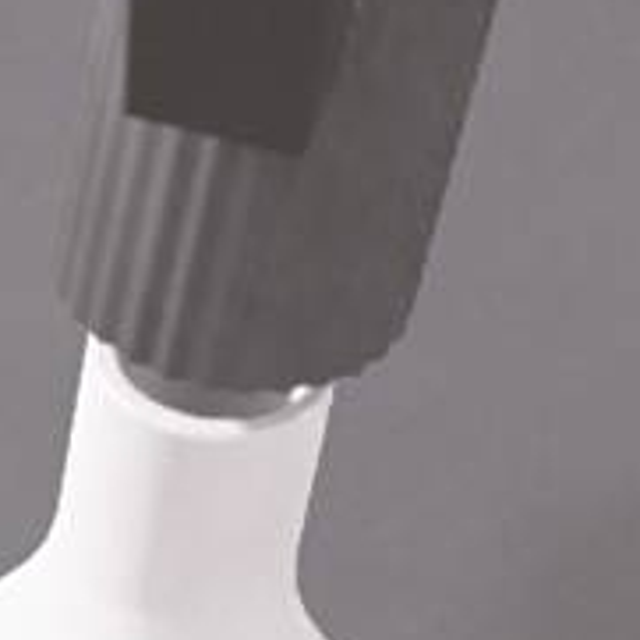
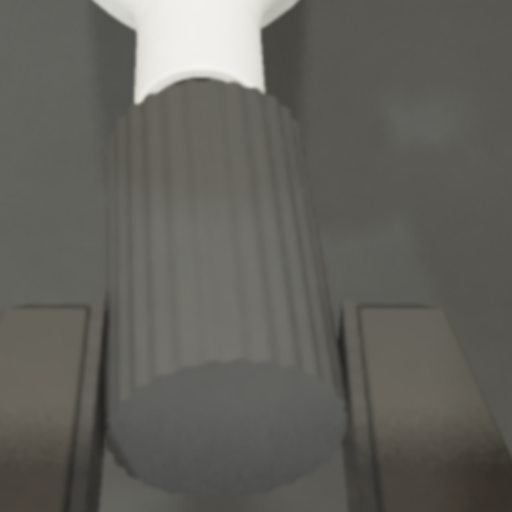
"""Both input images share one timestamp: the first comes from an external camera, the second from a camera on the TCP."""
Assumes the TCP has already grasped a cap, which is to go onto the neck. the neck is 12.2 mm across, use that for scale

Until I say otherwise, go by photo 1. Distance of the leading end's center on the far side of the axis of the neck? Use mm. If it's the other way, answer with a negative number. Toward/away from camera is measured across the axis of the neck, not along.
+0.4

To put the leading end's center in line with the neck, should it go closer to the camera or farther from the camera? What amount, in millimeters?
closer, 0.4 mm
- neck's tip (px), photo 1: (213, 353)
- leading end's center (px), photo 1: (229, 276)
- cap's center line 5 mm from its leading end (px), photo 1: (249, 195)
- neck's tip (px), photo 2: (200, 118)
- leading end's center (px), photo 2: (204, 153)
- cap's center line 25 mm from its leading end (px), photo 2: (224, 388)
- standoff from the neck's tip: 4.7 mm
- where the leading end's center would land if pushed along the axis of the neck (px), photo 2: (204, 118)
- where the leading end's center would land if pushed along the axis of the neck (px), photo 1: (215, 348)

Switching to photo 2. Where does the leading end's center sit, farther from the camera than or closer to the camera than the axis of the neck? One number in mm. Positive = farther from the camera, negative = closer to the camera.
0.0
